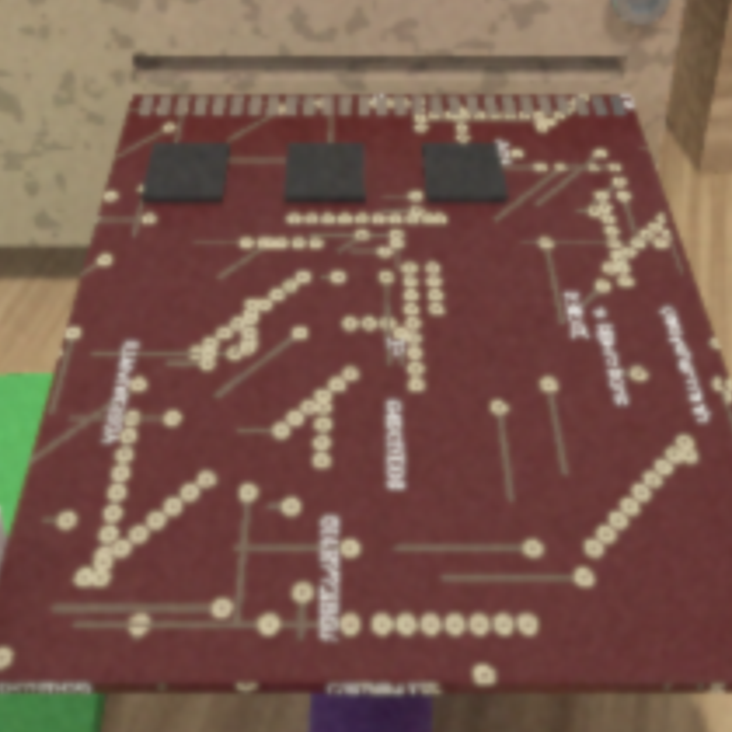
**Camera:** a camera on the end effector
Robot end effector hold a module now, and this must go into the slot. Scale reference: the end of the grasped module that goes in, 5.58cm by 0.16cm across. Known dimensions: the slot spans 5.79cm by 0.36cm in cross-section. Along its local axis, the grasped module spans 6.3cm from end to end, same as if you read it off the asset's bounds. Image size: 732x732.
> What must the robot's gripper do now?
It's lined up and straight, so push it straight in.
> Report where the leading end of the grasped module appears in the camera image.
[380, 98]
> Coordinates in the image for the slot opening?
[379, 67]
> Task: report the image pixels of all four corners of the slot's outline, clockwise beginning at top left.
[132, 54], [627, 55], [623, 80], [134, 80]
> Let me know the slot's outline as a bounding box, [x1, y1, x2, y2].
[132, 54, 627, 80]
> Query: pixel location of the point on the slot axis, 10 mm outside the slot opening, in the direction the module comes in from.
[381, 120]
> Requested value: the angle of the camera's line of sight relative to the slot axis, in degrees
35 degrees
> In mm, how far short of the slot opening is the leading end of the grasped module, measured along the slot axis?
6.5 mm
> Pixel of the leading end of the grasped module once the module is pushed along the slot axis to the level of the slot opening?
[379, 65]
